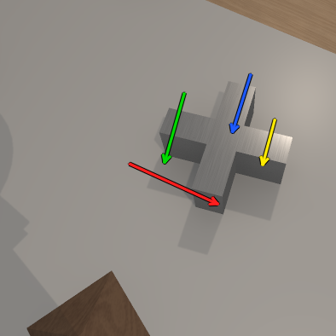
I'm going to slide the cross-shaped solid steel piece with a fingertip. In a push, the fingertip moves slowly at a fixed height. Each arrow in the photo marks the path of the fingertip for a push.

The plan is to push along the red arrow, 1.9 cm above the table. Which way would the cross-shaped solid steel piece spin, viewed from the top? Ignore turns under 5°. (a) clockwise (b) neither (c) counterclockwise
c
